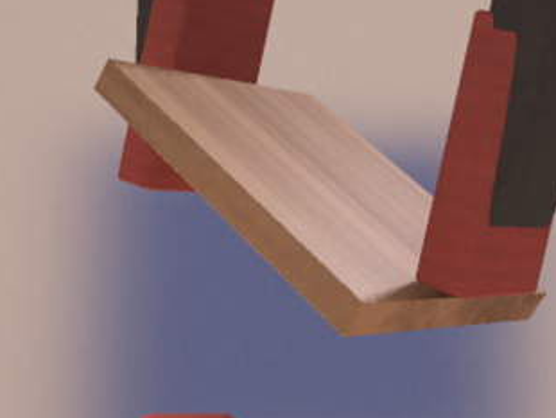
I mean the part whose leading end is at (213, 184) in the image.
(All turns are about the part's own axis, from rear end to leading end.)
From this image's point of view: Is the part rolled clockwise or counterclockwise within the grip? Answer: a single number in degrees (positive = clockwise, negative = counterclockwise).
21
